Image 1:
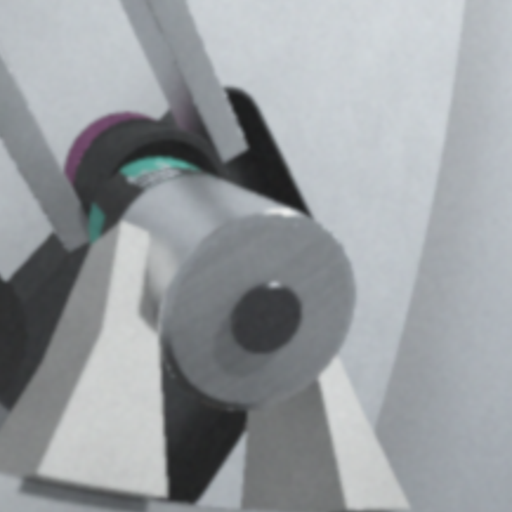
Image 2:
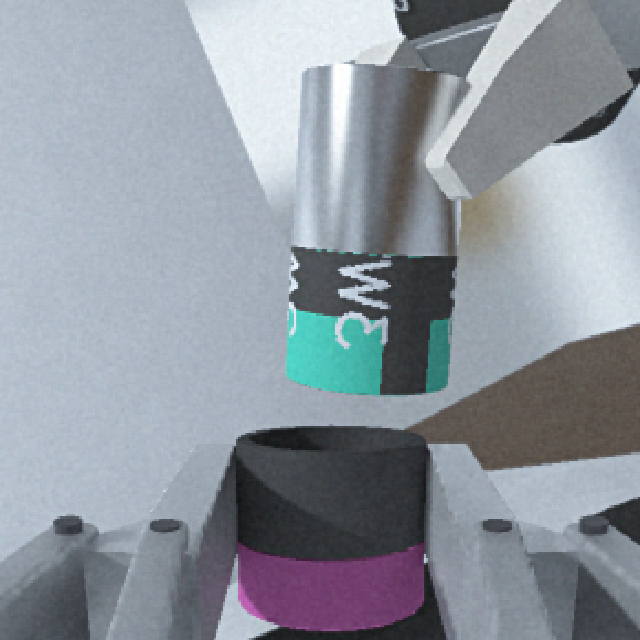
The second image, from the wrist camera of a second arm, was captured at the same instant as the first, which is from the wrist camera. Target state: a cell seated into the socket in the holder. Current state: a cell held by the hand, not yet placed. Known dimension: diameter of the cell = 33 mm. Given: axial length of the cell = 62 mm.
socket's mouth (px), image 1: (164, 202)
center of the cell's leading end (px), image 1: (156, 225)
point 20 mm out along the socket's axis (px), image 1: (196, 224)
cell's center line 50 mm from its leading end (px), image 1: (237, 294)
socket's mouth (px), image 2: (331, 437)
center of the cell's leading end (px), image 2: (366, 379)
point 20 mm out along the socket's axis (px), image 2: (331, 340)
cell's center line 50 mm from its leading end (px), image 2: (381, 131)
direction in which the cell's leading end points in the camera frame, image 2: [-0.06, 0.98, 0.16]
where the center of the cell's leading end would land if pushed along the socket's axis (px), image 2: (366, 438)
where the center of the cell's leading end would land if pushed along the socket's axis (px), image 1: (139, 211)
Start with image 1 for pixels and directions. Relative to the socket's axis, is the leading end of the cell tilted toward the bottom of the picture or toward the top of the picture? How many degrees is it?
down, 4 deg
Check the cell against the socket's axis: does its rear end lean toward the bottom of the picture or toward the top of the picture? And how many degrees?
up, 4 deg
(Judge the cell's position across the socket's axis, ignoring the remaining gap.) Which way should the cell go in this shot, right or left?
It should go right.
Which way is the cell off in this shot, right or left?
It's off to the left.
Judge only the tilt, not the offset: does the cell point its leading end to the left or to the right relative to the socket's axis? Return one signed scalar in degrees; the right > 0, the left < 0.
6
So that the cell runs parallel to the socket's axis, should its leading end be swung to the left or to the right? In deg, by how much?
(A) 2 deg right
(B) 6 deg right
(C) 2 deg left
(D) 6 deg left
D
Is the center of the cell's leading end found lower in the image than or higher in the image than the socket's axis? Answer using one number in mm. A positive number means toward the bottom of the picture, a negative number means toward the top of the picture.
1.8
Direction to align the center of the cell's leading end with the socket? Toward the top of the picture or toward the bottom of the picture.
up
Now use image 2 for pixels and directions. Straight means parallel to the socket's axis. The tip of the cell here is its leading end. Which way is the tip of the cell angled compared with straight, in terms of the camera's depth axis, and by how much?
Away from the camera, 6°
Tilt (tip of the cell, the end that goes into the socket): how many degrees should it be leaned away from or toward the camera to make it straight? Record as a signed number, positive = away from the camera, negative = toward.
-6°
